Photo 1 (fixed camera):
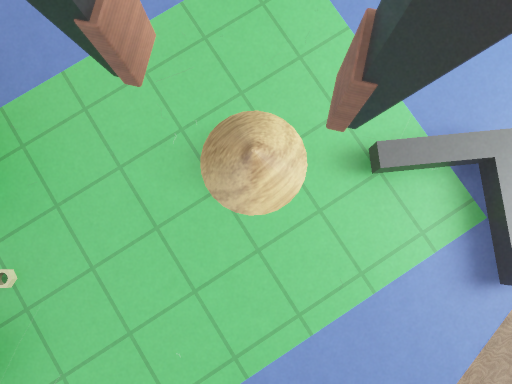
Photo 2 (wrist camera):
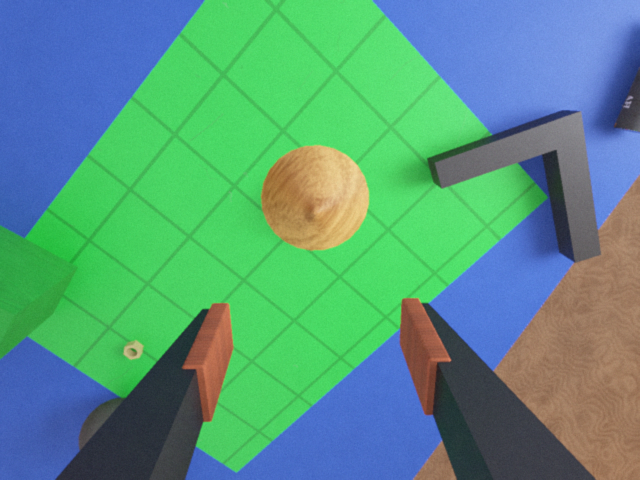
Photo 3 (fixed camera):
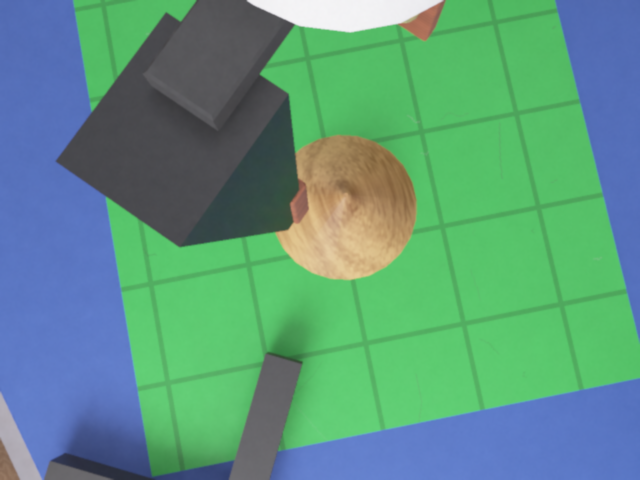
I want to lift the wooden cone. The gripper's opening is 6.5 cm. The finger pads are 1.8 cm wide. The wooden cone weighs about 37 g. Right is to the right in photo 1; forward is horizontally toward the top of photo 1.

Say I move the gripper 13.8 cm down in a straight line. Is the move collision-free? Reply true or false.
true
